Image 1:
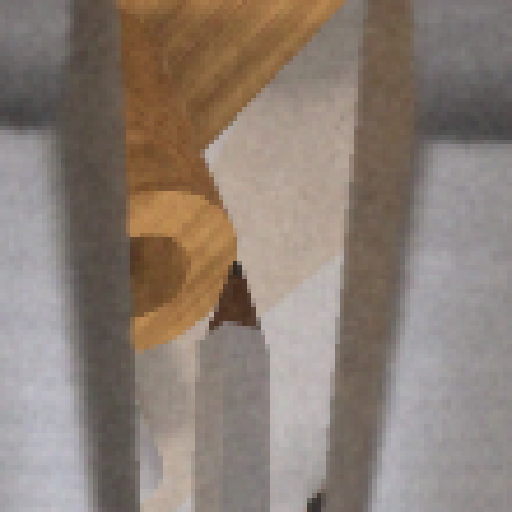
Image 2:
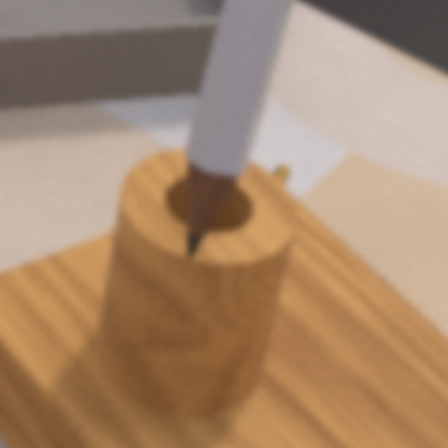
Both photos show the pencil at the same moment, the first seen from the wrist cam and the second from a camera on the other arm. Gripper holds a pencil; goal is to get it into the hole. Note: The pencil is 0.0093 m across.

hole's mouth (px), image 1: (139,277)
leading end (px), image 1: (236,263)
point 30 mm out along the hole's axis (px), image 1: (215,474)
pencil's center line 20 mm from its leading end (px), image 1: (233,388)
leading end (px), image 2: (190,256)
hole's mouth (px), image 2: (209,203)
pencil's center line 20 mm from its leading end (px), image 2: (226,122)
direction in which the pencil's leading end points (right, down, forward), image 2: [-0.23, 0.94, 0.23]
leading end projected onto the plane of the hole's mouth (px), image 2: (190,257)
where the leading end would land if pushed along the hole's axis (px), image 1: (235,261)
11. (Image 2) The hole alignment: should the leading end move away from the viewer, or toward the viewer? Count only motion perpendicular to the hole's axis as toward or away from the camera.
away
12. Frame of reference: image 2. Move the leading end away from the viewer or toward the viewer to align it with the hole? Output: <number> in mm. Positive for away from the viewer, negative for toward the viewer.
+12.6
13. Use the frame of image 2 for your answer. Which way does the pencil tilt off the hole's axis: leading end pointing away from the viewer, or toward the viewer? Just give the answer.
toward
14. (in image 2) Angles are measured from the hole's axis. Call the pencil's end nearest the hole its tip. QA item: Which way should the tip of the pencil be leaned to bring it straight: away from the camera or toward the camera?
The tip should be leaned 20° away from the camera.
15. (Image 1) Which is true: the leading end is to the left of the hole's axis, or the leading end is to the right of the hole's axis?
right
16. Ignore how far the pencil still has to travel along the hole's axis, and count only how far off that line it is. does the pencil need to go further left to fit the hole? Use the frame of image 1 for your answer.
yes
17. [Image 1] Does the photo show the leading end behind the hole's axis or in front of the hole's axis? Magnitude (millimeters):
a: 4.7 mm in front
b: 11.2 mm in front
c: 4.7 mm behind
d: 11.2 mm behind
c
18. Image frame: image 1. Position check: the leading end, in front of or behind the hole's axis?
behind
